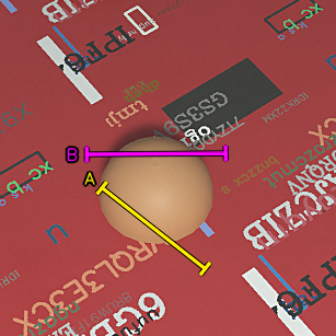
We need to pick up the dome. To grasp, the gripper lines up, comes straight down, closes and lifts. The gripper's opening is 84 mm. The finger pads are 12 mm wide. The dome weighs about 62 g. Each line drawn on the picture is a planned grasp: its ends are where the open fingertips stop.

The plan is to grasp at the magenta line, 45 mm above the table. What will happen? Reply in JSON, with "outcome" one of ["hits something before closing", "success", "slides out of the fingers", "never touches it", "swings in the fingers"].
{"outcome": "never touches it"}
